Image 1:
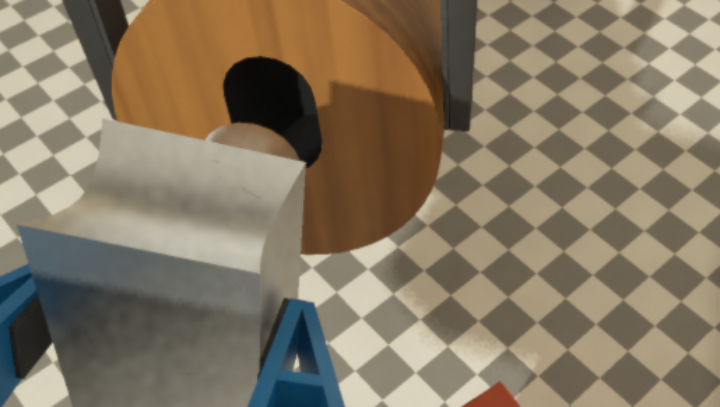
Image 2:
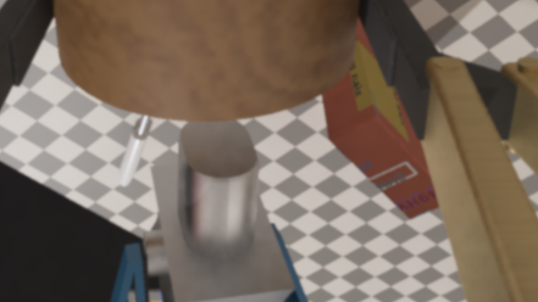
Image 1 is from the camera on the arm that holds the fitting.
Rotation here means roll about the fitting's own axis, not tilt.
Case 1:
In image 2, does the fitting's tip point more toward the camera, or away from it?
Toward
